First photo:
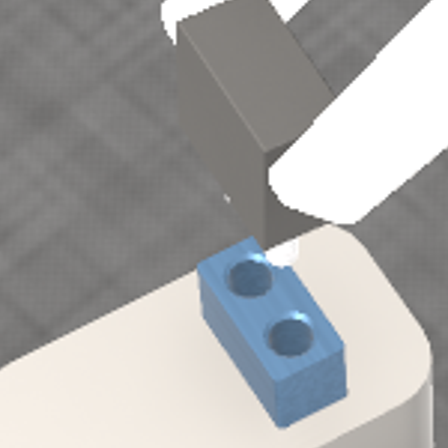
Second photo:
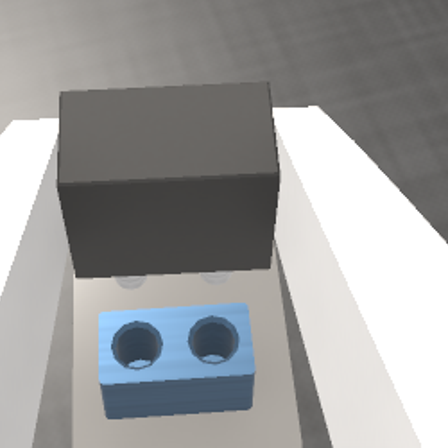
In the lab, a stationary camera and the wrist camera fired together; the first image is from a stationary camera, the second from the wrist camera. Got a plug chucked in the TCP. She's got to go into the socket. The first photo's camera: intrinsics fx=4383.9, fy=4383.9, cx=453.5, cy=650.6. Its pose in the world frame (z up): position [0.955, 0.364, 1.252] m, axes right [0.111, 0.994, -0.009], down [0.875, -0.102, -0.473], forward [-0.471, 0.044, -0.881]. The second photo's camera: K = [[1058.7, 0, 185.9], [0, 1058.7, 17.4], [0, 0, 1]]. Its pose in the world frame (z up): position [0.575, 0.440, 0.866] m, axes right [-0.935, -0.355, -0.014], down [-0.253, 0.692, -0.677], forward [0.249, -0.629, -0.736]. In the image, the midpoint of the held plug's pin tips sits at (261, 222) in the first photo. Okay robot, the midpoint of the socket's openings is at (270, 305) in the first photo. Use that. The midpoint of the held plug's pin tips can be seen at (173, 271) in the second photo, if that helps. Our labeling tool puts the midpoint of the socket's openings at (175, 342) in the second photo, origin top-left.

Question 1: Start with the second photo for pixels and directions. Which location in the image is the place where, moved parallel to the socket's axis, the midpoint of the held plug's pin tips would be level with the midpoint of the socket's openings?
(176, 341)
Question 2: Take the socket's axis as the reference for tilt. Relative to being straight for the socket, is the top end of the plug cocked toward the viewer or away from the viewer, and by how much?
Toward the viewer, 3°
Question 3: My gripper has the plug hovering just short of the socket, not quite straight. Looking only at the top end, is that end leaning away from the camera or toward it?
Toward the camera.
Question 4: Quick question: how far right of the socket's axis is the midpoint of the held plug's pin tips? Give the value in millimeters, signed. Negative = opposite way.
0.2
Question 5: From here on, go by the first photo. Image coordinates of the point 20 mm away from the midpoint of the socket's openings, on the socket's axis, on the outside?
(263, 229)
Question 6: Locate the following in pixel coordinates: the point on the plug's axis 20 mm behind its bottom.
(261, 138)
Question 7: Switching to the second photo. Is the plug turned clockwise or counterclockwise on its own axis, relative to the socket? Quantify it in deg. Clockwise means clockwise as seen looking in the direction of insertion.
1° clockwise
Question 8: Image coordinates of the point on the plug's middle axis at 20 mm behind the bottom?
(170, 201)
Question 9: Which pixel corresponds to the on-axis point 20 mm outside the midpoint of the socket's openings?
(172, 279)
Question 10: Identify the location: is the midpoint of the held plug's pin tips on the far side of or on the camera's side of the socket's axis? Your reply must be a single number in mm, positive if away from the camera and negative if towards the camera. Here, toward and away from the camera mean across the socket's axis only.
0.2
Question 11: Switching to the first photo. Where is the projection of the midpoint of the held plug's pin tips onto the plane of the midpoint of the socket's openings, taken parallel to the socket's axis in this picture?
(268, 305)
